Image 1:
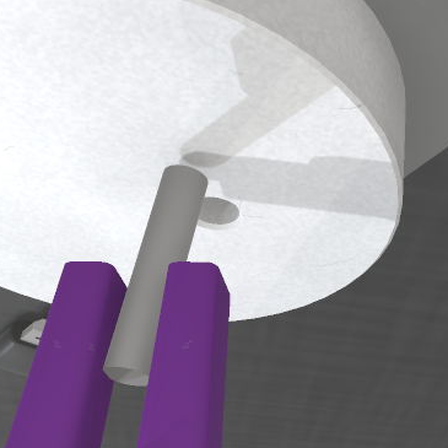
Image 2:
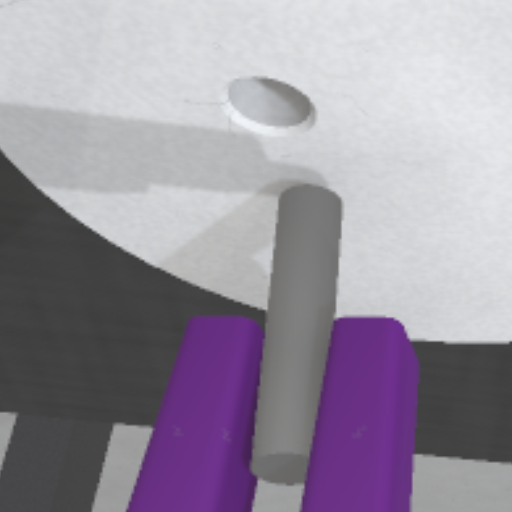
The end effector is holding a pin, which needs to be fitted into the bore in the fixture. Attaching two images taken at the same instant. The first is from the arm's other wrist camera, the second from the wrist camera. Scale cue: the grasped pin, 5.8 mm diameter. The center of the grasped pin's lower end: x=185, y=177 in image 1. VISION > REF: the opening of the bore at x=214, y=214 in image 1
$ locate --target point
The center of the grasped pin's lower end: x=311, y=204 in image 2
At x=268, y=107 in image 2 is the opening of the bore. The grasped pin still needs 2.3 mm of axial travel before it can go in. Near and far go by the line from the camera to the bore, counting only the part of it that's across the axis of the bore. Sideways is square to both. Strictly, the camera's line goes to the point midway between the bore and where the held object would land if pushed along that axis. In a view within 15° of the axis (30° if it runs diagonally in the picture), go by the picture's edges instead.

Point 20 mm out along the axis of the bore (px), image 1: x=193, y=337
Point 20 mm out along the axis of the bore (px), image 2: x=224, y=304
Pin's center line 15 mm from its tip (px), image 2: x=299, y=336
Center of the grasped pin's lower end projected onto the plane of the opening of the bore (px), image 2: x=314, y=184
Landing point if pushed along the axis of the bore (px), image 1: x=188, y=163

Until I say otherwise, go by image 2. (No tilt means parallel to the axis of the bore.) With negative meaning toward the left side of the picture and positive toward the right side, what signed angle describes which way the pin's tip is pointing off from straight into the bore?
-4.2°

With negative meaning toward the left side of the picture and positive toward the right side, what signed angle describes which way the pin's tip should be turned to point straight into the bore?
+4.2°

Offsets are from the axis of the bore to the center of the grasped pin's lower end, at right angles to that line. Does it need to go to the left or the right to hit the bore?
left

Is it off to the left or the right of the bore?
right

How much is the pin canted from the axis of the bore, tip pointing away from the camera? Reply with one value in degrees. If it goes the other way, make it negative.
5.6

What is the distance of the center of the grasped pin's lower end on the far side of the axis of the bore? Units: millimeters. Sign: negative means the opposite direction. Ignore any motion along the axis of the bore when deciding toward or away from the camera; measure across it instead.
10.2

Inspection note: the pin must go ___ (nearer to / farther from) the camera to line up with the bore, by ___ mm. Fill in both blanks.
Nearer to, 10.2 mm
